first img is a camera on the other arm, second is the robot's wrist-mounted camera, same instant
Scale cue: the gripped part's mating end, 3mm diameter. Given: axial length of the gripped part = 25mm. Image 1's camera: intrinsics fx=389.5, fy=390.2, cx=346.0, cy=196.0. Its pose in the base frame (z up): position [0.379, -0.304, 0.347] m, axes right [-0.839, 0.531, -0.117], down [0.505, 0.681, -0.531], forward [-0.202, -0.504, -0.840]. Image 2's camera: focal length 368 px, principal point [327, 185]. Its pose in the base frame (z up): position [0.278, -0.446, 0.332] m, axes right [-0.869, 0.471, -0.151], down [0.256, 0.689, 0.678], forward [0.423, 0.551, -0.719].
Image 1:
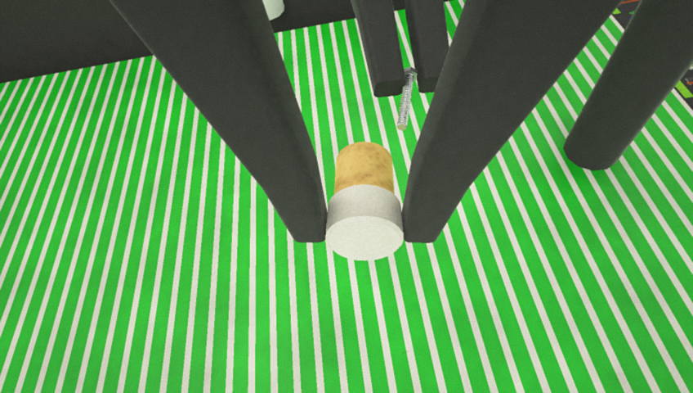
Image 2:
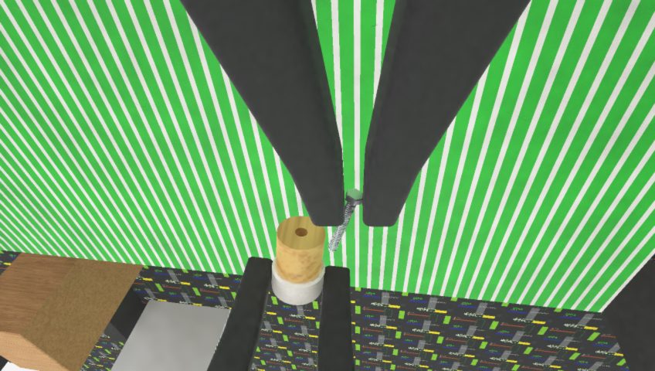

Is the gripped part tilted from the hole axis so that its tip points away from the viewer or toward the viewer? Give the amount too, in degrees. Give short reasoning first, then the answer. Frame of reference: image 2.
Tip at [332, 248]
20 mm back along its center line: [350, 206]
If it were straight, that would be at [339, 200]
The difference has a component of 3.9 px toward the viewer
At about 2.17 px/mm, that's 3.9 / 2.17 = 1.8 mm
Its back end leans asin(1.8 / 20) = 5° that way, so its tip points away from the viewer
Answer: 5 degrees away
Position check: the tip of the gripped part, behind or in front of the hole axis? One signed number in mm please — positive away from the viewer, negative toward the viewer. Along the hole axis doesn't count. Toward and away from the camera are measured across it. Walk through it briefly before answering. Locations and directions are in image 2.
Image 2: tip at [332, 248], hole at [301, 232]
Image 1: tip at [401, 127], hole at [364, 162]
Let g be the gap along the axis, d the offset away from image 2's camera, and s the offset to the right in image 2
s ≈ 10.9 mm
In image 2 it looks -4.5 mm out along the axis: 0.72 g + 0.69 d - 0.04 s = -4.5
In image 1 it looks 10.2 mm out along the axis: 0.71 g - 0.7 d - 0.01 s = 10.2
Solving: g = 4.3 mm, d = -10.4 mm
Answer: -10.4
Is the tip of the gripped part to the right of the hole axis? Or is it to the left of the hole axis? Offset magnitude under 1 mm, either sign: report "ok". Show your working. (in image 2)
Tip at [332, 248], hole at [301, 232]
Gap along the axis ≈ 4.2 mm
Pushed straight in, it lands at [330, 257]
Its miss has a component of 31.9 px to the right
Scale that way ≈ 2.94 px/mm
Offset = 31.9 / 2.94 = 10.9 mm
Answer: right
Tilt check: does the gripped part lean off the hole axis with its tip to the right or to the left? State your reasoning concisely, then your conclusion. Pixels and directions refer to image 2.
Tip at [332, 248]
20 mm back along its center line: [350, 206]
If it were straight, that would be at [339, 200]
The difference has a component of 11.4 px to the right
At about 3.46 px/mm, that's 11.4 / 3.46 = 3.3 mm
Its back end leans asin(3.3 / 20) = 9° that way, so its tip points to the left
Answer: left
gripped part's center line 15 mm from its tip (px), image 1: [406, 93]
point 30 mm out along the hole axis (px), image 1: [364, 102]
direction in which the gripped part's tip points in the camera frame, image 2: [-0.25, 0.72, 0.65]
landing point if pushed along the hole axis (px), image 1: [402, 136]
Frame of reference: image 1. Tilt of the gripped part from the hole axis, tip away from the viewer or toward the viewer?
away
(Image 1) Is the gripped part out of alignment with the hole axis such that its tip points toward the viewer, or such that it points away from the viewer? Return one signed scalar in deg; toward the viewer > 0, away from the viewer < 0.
-4
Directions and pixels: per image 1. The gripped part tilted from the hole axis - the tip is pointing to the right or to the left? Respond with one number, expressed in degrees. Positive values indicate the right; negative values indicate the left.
-10
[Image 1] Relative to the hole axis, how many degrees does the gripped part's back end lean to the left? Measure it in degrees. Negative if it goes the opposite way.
-10
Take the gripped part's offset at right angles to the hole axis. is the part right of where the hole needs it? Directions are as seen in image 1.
yes
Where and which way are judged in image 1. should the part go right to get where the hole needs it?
no
